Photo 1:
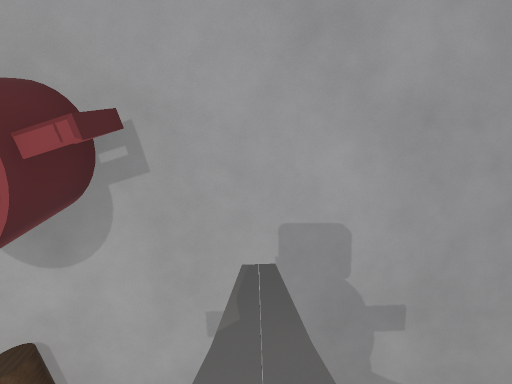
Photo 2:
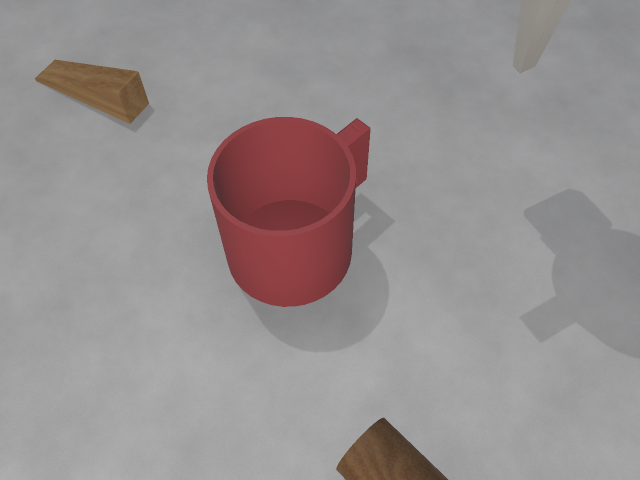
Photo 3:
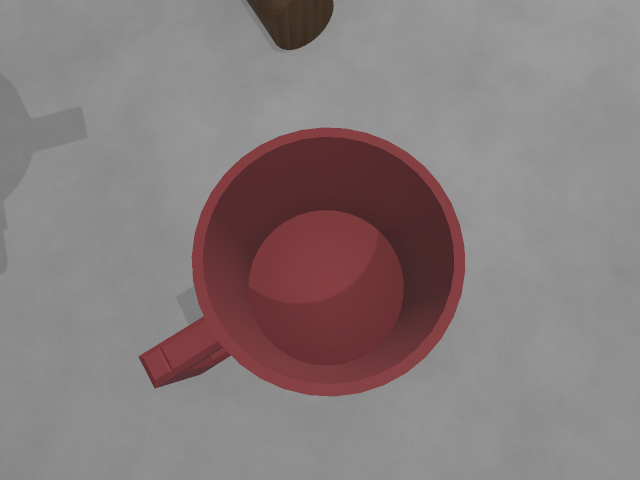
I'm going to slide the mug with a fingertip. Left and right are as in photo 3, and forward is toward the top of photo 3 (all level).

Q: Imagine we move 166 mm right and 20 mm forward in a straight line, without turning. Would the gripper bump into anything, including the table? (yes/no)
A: no
